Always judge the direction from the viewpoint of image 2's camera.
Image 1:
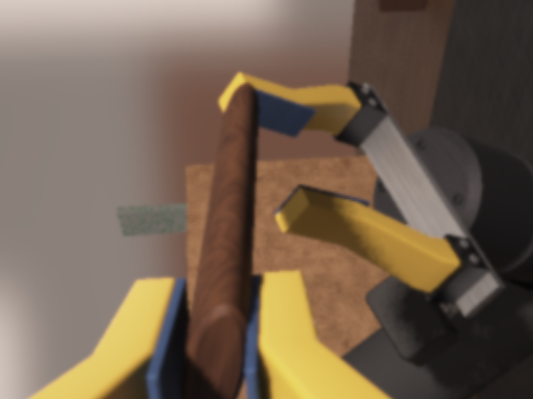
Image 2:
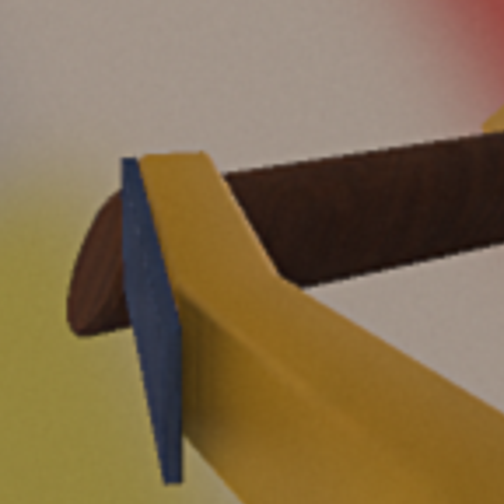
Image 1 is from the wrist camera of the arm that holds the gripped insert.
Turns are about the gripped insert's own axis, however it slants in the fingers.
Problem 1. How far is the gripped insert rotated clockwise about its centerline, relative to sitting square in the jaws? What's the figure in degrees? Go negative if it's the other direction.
-15
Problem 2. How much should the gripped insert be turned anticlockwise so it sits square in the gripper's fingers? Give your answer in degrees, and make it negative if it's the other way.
-15
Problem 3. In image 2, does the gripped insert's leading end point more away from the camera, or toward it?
Toward
